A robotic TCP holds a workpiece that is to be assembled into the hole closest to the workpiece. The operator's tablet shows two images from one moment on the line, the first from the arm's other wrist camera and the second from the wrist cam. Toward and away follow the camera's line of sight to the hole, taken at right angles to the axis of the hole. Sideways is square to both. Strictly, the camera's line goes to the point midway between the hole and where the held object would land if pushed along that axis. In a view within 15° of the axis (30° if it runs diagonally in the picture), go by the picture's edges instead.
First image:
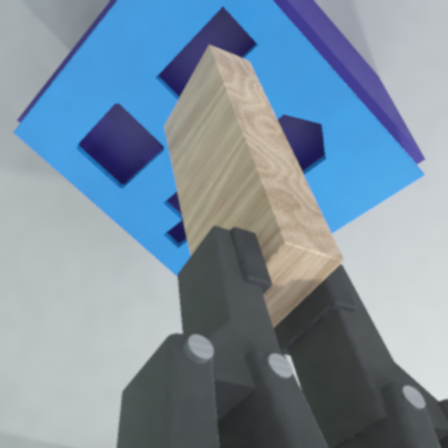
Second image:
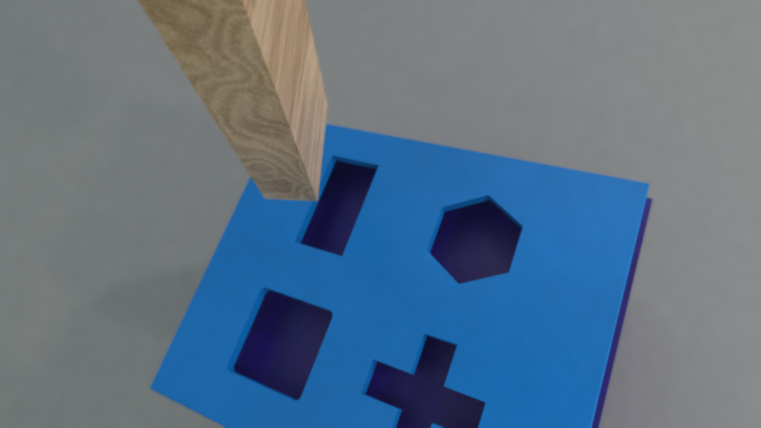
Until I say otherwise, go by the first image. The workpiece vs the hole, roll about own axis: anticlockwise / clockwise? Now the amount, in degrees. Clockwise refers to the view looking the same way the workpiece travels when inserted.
17 degrees anticlockwise
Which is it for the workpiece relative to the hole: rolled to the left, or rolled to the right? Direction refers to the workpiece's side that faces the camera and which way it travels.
Left
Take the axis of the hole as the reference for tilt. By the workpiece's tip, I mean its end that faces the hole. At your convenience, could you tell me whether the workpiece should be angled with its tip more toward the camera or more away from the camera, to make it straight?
Away
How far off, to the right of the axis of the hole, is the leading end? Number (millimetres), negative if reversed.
2
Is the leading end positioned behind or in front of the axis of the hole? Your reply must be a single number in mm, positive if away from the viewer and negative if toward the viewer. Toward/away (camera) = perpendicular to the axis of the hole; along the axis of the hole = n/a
0
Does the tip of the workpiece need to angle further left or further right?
Further right
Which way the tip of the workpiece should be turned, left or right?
It should be turned to the right.
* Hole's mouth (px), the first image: (204, 61)
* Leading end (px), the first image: (204, 94)
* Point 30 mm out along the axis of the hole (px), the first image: (199, 87)
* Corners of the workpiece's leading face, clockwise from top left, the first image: (208, 44), (249, 60), (200, 139), (163, 125)
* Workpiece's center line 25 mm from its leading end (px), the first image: (217, 136)
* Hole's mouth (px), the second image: (336, 203)
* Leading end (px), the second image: (297, 151)
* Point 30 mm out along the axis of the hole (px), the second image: (299, 163)
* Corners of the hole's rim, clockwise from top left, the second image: (332, 155), (378, 165), (342, 256), (294, 241)
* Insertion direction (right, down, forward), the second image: [0.30, 0.38, 0.87]
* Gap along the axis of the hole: 36 mm
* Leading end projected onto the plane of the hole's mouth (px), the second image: (343, 201)
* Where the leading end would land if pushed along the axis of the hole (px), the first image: (210, 63)
